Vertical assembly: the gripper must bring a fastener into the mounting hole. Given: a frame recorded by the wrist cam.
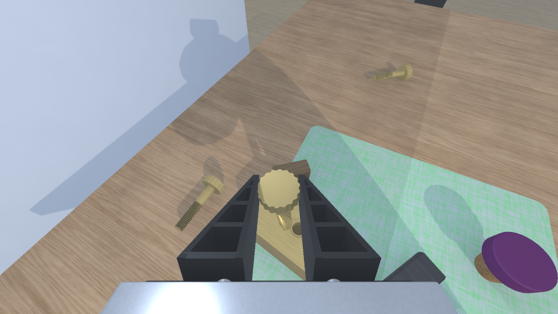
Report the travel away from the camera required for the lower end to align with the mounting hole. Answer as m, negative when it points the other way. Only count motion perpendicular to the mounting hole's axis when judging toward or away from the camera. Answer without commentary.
+0.0059

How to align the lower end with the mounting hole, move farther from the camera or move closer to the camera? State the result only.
farther

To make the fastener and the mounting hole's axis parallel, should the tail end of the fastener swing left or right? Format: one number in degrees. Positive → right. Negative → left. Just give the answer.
+5

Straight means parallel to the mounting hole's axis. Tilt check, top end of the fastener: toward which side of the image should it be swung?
Right
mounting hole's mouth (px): (298, 228)
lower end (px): (285, 224)
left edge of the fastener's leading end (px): (279, 223)
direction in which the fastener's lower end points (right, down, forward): [0.10, 0.58, 0.81]

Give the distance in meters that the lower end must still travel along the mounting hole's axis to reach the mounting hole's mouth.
Can't tell exactly at this size: roughly 0.0140 to 0.0350 m. A closer look would help.
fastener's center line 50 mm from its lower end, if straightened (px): (288, 195)
